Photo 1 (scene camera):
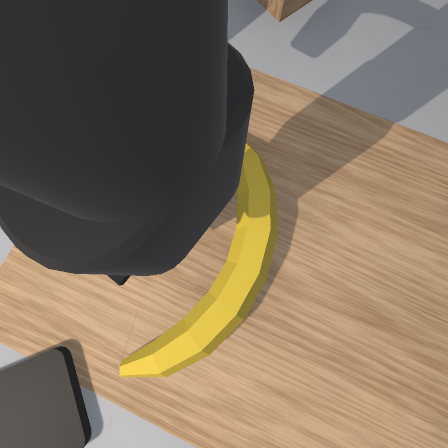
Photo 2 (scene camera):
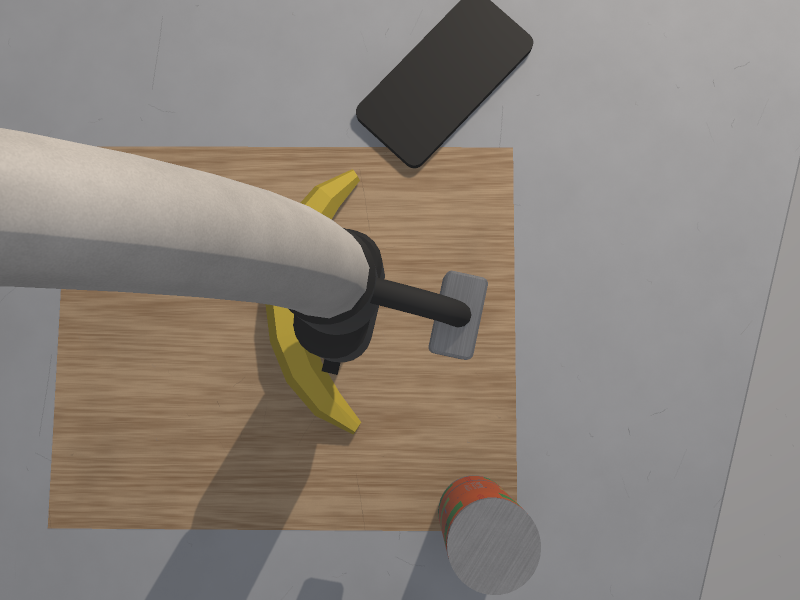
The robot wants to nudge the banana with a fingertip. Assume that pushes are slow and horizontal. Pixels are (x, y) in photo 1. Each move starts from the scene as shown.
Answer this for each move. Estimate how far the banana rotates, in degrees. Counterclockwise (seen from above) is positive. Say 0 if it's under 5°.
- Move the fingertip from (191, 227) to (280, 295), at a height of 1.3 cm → -19
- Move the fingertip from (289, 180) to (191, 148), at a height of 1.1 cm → 27
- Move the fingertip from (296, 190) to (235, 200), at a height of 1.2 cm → 20
